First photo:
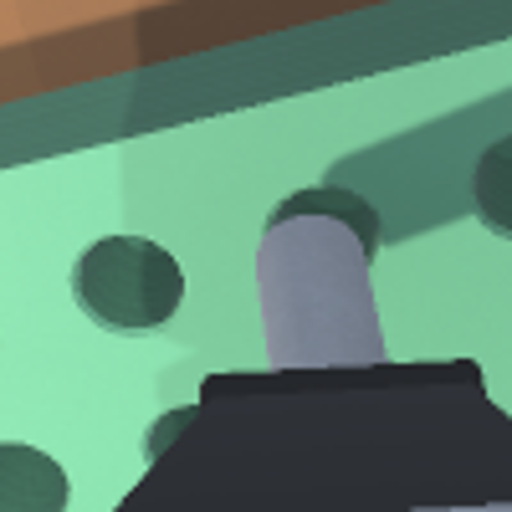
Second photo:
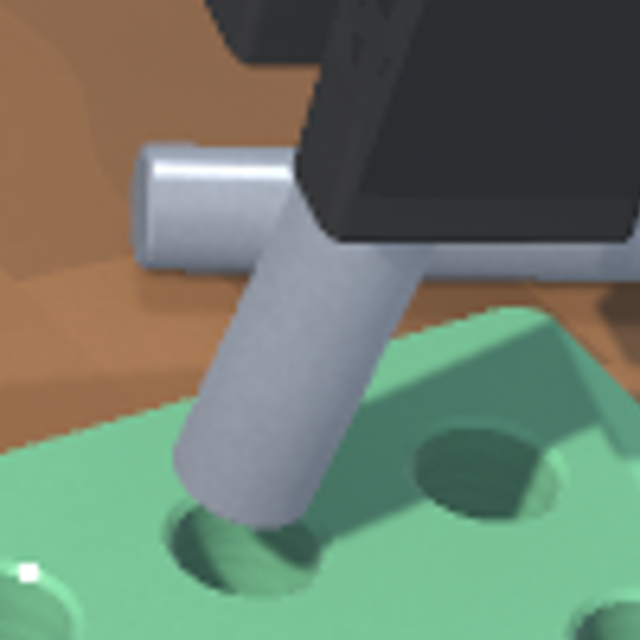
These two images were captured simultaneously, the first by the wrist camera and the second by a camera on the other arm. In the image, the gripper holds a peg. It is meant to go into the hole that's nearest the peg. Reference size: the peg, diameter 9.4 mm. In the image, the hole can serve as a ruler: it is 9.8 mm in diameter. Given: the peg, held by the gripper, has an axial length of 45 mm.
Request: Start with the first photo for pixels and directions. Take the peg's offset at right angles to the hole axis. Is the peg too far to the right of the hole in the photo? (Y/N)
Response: N
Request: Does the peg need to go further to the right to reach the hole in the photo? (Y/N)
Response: Y
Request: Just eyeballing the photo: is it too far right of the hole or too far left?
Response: It's too far left.
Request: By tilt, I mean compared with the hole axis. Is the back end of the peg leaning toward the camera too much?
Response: No
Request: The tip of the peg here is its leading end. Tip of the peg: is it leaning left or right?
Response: Left.
